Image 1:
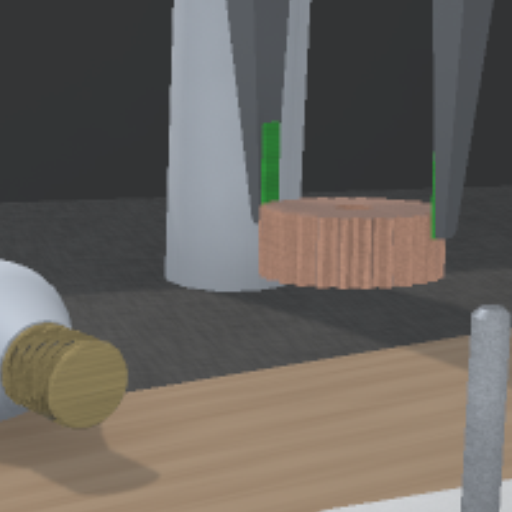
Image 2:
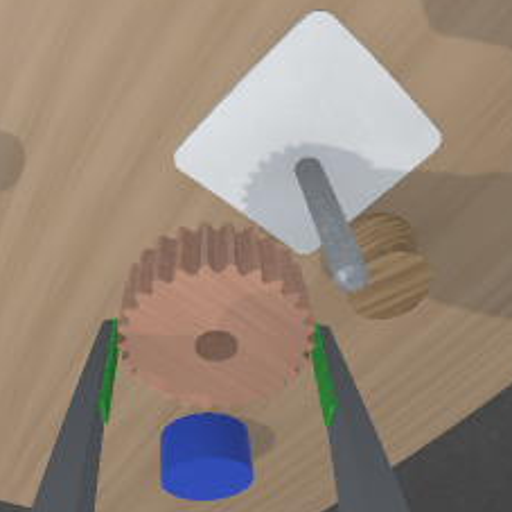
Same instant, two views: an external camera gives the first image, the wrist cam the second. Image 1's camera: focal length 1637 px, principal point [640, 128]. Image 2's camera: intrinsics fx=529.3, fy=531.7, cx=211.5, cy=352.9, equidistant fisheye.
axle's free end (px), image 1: [491, 307]
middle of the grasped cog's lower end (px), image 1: [352, 273]
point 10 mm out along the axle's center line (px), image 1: [494, 268]
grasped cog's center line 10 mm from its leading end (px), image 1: [353, 235]
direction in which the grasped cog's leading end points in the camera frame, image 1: [-0.04, 1.00, 0.07]
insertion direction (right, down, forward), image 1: [-0.07, 0.99, 0.15]
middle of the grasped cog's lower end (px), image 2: [215, 299]
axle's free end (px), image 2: [354, 283]
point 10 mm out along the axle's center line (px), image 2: [363, 308]
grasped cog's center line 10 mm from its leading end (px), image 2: [216, 325]
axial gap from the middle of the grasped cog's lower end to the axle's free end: 3.8 mm
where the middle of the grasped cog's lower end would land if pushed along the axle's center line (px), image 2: [214, 289]
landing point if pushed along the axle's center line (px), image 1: [351, 288]
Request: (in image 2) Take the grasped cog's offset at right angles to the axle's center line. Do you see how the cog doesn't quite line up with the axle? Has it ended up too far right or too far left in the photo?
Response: It's ended up too far left.
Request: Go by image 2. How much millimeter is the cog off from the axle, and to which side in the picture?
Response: 36.8 mm to the left
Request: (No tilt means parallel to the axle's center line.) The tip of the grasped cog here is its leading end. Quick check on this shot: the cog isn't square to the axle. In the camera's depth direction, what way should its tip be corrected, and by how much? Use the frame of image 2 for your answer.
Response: Toward the camera, 5°
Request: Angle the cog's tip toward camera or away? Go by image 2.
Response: toward
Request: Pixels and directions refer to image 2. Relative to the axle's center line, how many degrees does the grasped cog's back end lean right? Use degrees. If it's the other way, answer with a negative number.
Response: -2
